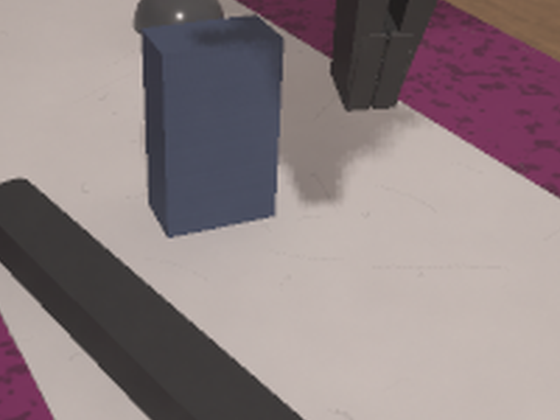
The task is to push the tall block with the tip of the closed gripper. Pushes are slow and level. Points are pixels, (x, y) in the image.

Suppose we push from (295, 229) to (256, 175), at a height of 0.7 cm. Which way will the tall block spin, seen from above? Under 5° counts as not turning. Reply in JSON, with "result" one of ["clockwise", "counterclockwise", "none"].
{"result": "counterclockwise"}

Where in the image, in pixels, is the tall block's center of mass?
(211, 127)

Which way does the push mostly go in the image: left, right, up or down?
up
